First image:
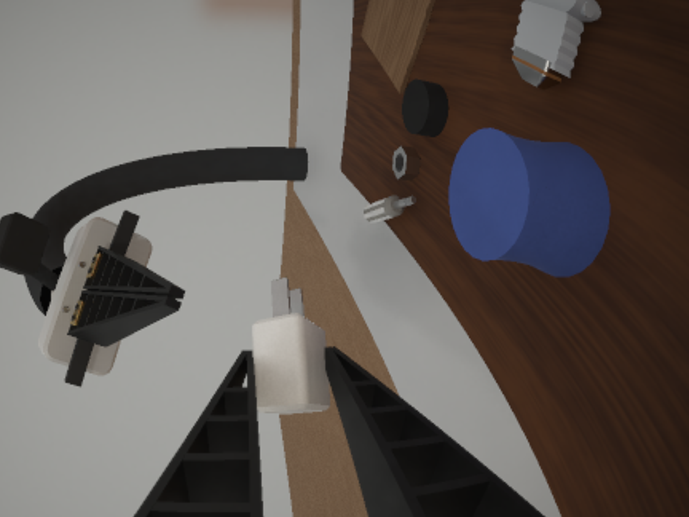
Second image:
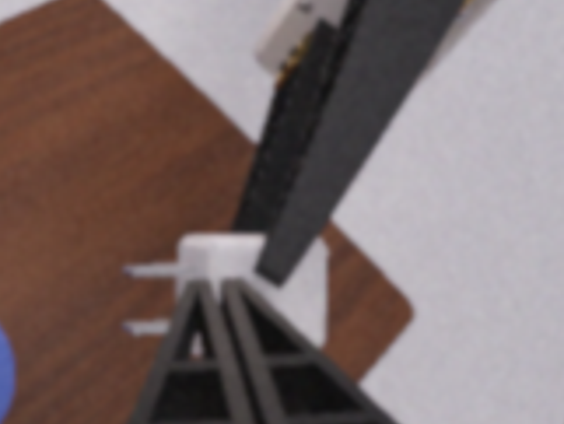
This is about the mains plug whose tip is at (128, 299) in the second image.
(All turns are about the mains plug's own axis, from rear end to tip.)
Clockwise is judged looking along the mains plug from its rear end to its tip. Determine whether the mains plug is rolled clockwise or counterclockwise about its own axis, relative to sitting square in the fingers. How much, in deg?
Counterclockwise, 30°

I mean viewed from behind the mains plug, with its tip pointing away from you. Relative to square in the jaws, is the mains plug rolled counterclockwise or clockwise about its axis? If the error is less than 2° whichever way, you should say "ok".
Counterclockwise

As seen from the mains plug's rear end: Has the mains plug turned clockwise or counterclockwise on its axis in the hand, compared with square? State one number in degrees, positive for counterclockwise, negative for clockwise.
30

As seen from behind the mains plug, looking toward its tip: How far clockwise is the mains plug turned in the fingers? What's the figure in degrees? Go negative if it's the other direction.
-30
